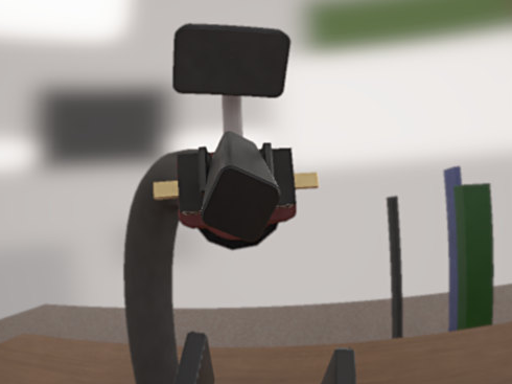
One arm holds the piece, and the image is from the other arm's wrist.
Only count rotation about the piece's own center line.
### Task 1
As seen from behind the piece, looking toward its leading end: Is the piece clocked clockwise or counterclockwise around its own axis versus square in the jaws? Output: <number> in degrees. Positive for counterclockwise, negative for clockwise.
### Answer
28.3
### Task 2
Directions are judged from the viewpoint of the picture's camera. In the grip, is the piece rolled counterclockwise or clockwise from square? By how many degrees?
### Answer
Clockwise, 28.3 degrees
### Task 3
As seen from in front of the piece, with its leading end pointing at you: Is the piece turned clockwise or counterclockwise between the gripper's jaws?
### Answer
Clockwise
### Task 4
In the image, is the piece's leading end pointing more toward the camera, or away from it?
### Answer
Toward
